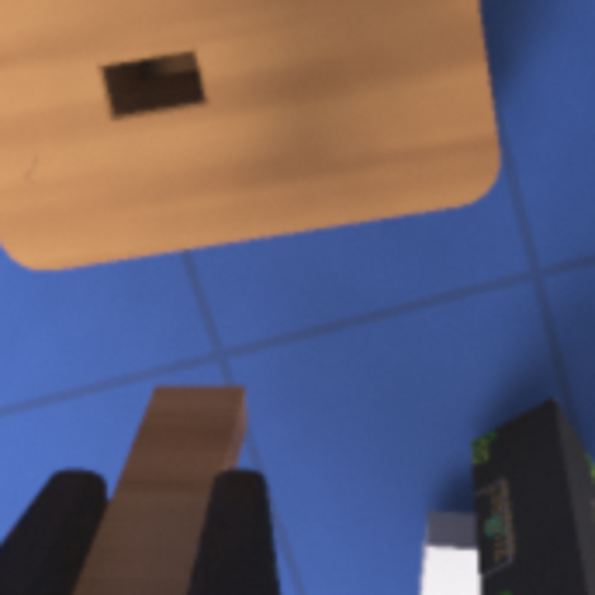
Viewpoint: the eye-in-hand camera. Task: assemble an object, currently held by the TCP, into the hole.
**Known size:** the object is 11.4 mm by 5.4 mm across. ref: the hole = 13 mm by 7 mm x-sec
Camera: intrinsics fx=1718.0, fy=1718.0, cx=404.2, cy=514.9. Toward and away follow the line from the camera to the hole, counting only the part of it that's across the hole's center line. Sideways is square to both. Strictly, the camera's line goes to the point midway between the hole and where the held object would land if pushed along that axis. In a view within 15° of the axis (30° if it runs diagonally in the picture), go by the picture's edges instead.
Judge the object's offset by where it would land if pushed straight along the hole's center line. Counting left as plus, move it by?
22.9 mm

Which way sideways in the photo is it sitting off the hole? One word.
right

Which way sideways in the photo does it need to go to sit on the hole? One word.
left

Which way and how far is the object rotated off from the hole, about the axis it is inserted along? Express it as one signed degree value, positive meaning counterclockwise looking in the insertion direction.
-9°

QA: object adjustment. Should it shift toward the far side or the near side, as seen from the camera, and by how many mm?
Near side, 25.6 mm

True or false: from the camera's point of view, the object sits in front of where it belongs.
False
